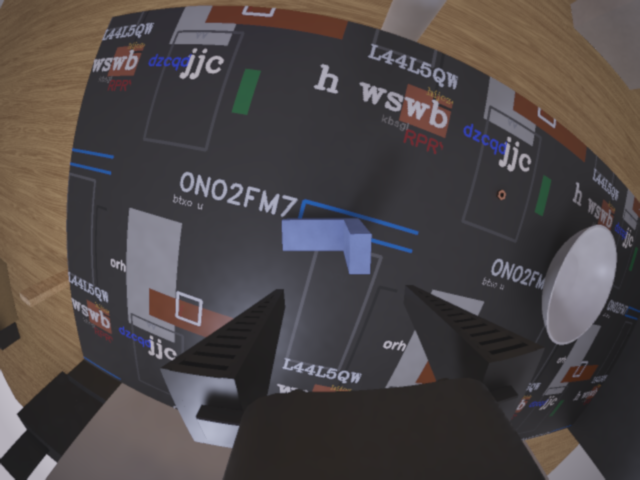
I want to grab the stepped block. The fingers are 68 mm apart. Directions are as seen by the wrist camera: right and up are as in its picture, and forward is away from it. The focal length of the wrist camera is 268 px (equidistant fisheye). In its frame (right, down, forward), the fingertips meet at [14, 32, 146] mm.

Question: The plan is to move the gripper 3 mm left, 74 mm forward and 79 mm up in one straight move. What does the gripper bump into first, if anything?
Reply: Nothing

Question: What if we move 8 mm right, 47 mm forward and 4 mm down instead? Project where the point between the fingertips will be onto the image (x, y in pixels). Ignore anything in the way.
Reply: [349, 289]

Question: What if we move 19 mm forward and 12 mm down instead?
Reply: [342, 309]
